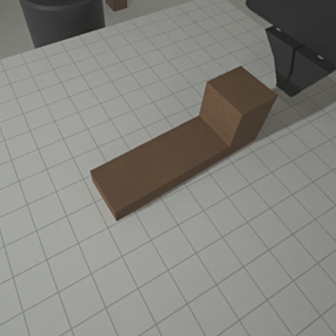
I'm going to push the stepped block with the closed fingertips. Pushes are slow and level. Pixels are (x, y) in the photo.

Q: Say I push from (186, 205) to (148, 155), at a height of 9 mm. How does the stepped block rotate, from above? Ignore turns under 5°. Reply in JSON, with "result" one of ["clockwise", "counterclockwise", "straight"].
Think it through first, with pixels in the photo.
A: In the photo, it goes mostly up.
The center of mass is at (200, 136). Projected to the push's height, it's at (198, 142).
The push's line passes left of the center of mass.
Pushing up, left of the center of mass, turns it clockwise.
Answer: {"result": "clockwise"}
